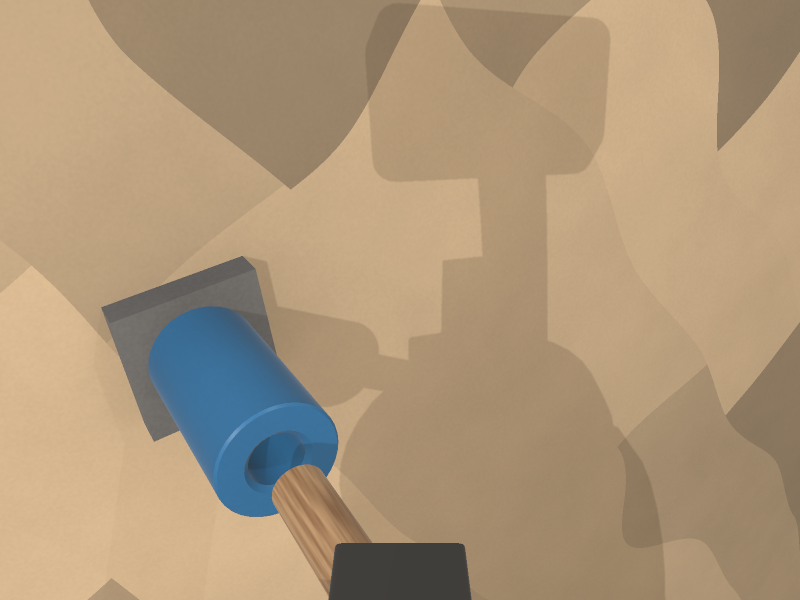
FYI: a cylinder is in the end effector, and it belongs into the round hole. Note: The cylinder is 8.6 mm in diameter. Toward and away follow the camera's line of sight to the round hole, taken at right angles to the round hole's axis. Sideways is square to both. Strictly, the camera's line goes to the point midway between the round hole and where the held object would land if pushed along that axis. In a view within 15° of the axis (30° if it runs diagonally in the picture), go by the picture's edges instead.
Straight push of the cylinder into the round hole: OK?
Yes. It's lined up and straight, so slide it straight in.
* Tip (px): (298, 488)
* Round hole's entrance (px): (279, 462)
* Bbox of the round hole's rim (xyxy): [250, 436, 307, 488]
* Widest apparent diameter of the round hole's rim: 63 px
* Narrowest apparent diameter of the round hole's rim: 45 px
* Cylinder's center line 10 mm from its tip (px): (325, 530)
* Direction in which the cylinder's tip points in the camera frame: [-0.48, -0.41, 0.78]
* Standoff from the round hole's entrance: 6.9 mm
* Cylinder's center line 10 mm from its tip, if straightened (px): (328, 529)
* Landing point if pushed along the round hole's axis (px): (280, 463)
